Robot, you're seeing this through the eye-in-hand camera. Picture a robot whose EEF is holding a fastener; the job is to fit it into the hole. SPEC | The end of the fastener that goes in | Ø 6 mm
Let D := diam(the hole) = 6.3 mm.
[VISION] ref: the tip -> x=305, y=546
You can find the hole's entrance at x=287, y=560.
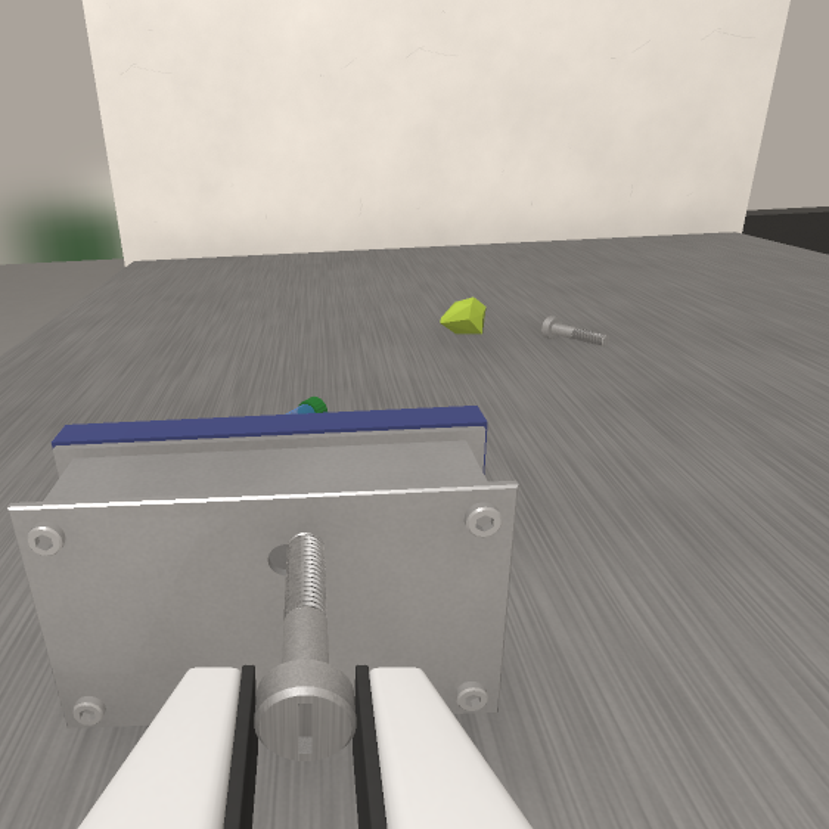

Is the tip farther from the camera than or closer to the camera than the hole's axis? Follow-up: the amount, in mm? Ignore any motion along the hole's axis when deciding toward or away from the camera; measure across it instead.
Closer, 4 mm
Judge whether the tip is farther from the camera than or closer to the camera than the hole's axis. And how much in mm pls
Closer, 4 mm
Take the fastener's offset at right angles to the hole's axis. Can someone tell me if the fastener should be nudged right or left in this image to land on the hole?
It should be nudged left.
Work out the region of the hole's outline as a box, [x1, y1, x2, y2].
[267, 544, 306, 575]
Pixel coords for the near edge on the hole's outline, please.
x=287, y=544
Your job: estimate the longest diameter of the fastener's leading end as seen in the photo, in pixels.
37 px
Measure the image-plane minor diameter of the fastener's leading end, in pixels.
30 px
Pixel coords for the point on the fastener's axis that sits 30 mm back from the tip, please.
x=305, y=712
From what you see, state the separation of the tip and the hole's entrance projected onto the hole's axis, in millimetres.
2 mm
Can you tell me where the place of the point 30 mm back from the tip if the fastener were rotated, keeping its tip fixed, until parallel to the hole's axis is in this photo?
x=305, y=711
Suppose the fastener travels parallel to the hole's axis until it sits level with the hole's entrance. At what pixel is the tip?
x=305, y=538
